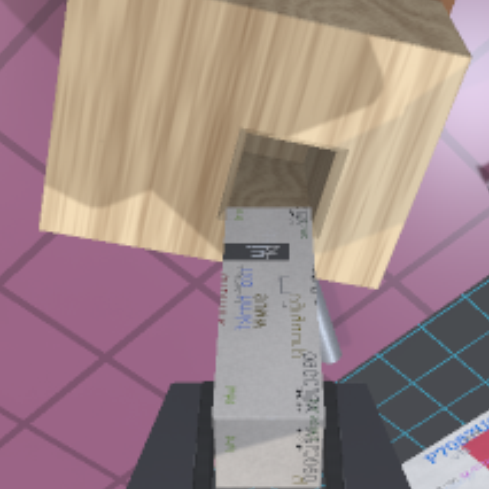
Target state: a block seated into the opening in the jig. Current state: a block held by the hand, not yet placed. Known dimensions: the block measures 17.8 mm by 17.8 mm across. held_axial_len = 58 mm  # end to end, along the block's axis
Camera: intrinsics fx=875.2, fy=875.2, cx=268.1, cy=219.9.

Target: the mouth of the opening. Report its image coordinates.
(281, 185)
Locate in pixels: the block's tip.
(268, 240)
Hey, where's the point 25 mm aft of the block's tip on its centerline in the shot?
(268, 318)
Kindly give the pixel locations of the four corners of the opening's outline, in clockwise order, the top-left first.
(247, 137), (337, 155), (312, 229), (227, 213)
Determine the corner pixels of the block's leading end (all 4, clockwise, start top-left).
(226, 206), (310, 206), (308, 271), (228, 271)
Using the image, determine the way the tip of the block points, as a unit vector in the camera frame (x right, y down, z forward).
[0.00, -0.59, 0.81]
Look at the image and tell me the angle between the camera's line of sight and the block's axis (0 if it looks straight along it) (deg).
37°
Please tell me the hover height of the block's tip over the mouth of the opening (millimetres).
4 mm
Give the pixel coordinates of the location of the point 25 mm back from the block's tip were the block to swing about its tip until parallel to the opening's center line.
(273, 315)
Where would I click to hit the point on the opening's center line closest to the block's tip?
(282, 196)
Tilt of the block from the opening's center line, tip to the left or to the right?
right
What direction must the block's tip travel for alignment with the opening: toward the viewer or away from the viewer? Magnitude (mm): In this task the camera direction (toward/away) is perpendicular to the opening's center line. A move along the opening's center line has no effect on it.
toward, 11 mm
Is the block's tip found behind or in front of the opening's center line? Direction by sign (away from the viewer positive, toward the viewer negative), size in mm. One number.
+11
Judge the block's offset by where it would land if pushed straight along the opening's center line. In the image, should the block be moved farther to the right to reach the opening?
Yes
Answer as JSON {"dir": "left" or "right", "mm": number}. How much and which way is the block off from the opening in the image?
{"dir": "left", "mm": 4}
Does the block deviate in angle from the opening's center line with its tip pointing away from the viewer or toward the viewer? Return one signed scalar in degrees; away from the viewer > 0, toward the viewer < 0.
-1
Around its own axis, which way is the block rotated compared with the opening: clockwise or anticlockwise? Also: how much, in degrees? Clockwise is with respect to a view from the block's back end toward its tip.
anticlockwise, 14°
